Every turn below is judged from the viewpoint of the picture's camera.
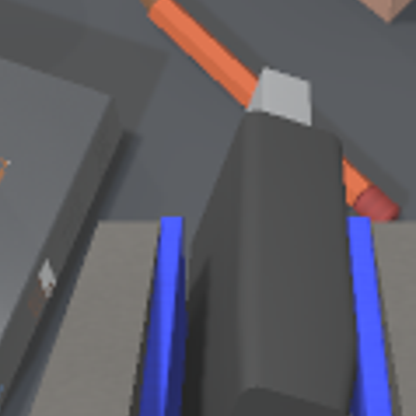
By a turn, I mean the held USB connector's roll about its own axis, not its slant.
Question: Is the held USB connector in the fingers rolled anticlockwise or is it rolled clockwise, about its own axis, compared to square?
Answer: clockwise
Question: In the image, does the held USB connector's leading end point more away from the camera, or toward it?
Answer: away
